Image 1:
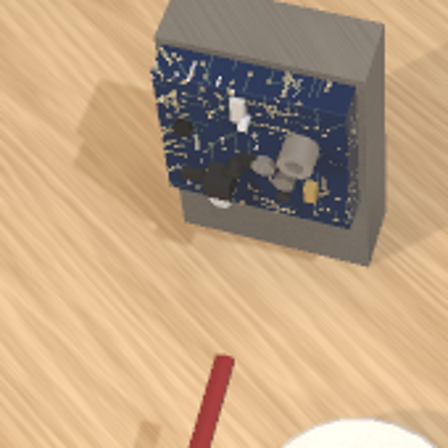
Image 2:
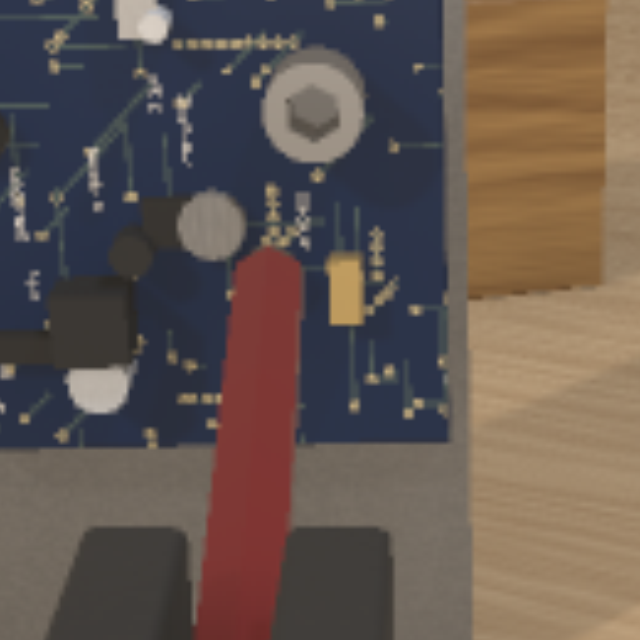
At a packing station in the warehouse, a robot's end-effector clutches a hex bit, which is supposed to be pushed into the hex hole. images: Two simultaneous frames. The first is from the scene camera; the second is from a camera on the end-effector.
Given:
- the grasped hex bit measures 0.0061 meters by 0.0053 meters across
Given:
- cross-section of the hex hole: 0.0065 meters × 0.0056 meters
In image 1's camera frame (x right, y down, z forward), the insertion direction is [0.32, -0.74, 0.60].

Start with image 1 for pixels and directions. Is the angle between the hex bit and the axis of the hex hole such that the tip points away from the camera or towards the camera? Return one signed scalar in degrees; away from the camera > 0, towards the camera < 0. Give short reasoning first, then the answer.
Tip at [225, 357]
20 mm back along its center line: [205, 425]
If it were straight, that would be at [202, 421]
The difference has a component of 3.2 px away from the camera
At about 1.48 px/mm, that's 3.2 / 1.48 = 2.2 mm
Its back end leans asin(2.2 / 20) = 6° that way, so its tip points towards the camera
Final answer: -6
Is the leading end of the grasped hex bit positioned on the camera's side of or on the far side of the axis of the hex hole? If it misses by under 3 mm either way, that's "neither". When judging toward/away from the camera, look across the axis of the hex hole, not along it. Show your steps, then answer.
Image 1: tip at [225, 357], hex hole at [294, 167]
Image 2: tip at [269, 278], hex hole at [312, 113]
Let g be the gap along the axis, d the offset away from image 1's camera, and s the offset to the right in image 1
s ≈ -0.4 mm
In image 1 it looks 56.1 mm out along the axis: 0.85 g + 0.52 d = 56.1
In image 2 it looks 13.7 mm out along the axis: 0.23 g + 0.97 d - 0.04 s = 13.7
Solving: g = 67.1 mm, d = -1.8 mm
Final answer: neither
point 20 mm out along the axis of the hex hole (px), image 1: [274, 222]
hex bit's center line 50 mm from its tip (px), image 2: [244, 606]
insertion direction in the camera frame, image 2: [0.00, -0.44, 0.90]
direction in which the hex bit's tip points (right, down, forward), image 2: [-0.04, -0.54, 0.84]
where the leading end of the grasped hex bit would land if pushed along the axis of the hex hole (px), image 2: [312, 96]
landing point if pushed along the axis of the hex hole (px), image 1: [294, 164]
